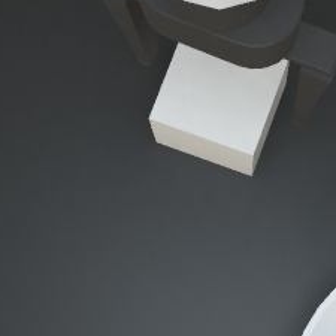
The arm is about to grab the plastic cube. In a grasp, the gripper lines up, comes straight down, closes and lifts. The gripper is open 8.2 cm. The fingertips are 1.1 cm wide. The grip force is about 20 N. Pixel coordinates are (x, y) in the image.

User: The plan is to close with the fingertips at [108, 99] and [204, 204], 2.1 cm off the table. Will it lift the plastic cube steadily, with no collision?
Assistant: No.
